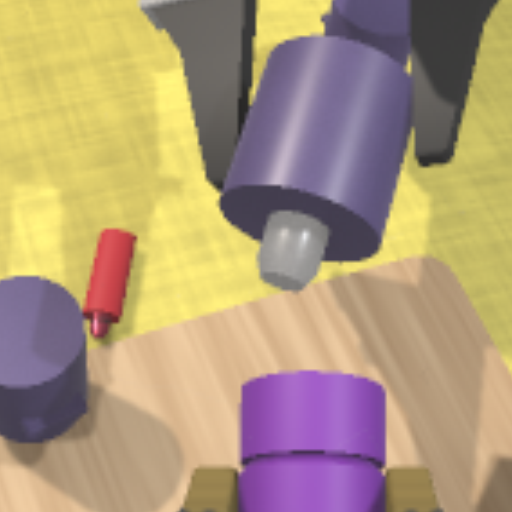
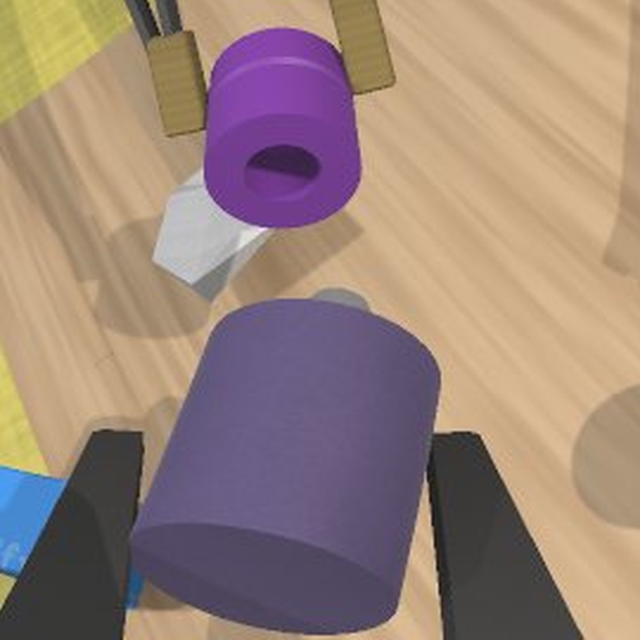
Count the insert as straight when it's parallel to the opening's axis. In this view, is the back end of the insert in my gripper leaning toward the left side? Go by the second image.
Yes
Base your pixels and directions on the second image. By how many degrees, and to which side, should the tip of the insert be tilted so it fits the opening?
14° to the left
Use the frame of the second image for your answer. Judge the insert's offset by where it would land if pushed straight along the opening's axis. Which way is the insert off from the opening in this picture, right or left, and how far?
Right, 7 mm
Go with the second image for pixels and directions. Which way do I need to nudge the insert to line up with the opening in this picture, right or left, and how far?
Left, 7 mm
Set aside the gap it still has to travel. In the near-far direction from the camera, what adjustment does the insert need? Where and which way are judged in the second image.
Move it nearer the camera.
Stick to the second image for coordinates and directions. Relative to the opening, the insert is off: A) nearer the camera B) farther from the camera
B
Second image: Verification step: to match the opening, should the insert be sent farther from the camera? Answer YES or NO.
NO
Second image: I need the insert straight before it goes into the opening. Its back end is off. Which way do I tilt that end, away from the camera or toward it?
Toward the camera.
